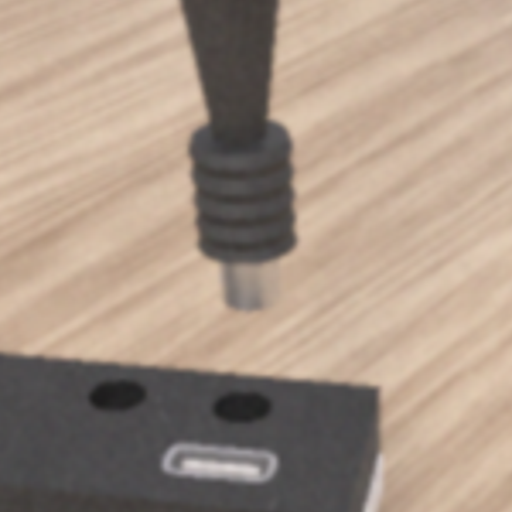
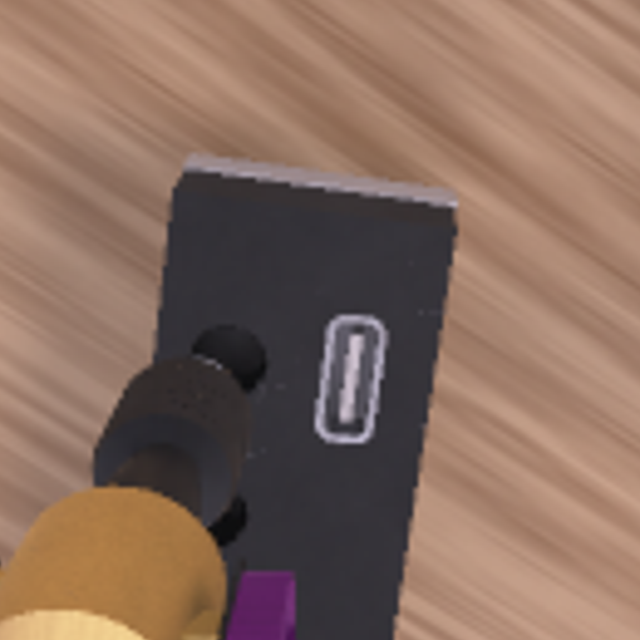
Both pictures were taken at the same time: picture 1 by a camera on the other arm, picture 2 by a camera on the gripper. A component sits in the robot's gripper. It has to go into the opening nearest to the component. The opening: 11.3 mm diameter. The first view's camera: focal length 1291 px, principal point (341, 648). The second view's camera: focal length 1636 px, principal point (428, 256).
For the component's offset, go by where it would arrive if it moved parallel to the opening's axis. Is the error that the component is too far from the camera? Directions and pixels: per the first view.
Yes

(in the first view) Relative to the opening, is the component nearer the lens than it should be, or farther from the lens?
Farther

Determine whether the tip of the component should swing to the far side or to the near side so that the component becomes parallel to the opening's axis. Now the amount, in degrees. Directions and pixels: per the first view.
Far side, 1 deg

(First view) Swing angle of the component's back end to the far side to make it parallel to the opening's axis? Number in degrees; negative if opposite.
-1

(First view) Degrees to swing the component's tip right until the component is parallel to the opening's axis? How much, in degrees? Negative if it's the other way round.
-1
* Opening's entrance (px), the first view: (242, 405)
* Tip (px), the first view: (251, 297)
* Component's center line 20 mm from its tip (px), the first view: (243, 188)
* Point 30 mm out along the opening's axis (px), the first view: (232, 259)
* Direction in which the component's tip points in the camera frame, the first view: [0.02, 0.73, 0.68]
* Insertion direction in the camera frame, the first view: [0.00, 0.72, 0.70]
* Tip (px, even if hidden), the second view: (196, 393)
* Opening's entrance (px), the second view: (227, 363)
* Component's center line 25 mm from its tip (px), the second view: (167, 464)
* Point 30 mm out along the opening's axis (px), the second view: (204, 433)
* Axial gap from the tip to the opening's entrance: 21.8 mm
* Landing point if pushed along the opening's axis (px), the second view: (213, 345)
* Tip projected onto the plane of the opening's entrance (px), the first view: (257, 400)

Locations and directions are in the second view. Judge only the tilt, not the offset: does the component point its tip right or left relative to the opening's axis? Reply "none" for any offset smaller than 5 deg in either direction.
none
